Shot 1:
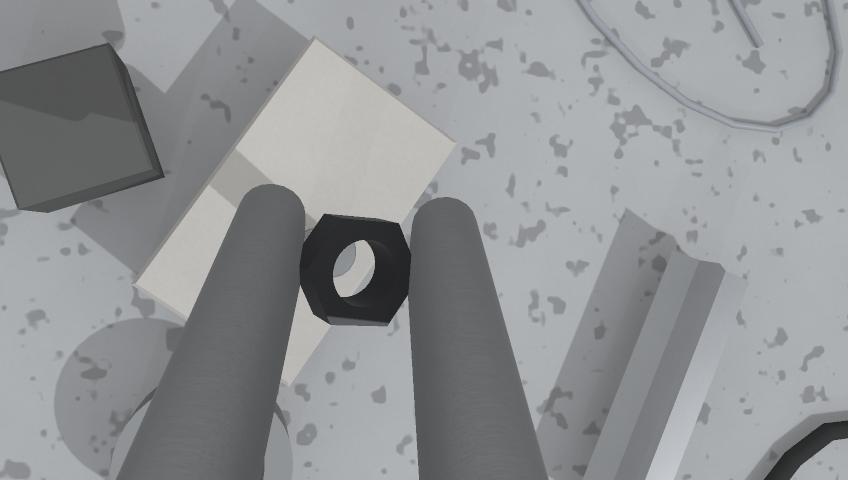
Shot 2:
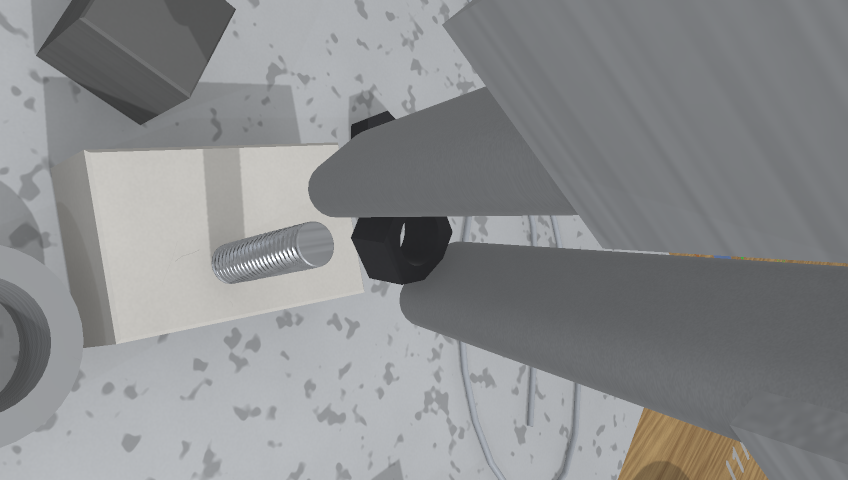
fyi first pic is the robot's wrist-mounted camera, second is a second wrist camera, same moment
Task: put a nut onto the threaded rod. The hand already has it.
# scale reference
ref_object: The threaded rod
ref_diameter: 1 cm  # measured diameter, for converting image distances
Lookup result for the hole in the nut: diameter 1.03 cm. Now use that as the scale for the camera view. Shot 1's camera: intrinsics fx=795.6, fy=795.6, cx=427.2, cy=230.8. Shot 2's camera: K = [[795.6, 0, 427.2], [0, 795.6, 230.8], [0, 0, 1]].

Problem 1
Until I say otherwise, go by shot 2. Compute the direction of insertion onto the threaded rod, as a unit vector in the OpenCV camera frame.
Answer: [-0.70, 0.15, 0.70]

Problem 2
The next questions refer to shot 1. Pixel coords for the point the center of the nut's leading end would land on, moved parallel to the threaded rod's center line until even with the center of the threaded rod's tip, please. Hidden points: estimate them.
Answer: [330, 260]

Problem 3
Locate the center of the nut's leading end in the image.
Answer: [345, 265]

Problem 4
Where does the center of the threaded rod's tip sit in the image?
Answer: [331, 251]

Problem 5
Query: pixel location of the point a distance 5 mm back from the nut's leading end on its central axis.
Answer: [356, 270]

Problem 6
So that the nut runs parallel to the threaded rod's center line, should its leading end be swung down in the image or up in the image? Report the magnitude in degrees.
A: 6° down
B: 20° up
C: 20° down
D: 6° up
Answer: A

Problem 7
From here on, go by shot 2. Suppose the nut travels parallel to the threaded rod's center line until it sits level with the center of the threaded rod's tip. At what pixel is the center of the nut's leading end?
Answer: [311, 248]

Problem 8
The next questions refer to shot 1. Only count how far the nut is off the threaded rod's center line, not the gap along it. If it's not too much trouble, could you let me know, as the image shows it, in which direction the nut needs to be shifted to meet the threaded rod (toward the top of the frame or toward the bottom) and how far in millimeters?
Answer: Toward the top of the frame, 1.7 mm

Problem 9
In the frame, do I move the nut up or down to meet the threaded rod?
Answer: up

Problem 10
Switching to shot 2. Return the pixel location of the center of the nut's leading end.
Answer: [385, 232]

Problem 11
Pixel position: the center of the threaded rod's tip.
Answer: [316, 243]

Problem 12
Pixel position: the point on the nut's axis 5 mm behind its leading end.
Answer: [405, 235]

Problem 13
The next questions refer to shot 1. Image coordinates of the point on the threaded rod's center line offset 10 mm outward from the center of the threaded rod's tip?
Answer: [337, 253]

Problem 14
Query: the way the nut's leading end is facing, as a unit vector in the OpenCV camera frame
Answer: [-0.45, -0.11, 0.89]

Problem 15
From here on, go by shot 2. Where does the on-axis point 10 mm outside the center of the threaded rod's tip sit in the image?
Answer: [346, 237]

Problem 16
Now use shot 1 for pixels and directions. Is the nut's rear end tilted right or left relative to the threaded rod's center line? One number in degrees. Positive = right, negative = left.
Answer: +14

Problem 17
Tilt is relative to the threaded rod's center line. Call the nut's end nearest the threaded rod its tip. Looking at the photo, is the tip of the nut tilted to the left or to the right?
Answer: To the left.

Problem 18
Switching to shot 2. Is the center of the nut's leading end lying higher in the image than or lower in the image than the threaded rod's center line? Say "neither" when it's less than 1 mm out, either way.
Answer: neither
